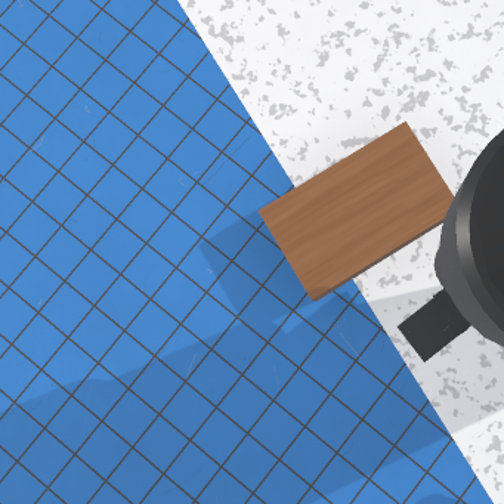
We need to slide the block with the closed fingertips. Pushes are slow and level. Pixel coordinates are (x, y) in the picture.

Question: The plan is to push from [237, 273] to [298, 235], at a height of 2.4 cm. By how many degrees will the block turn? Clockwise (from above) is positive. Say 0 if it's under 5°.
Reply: 0
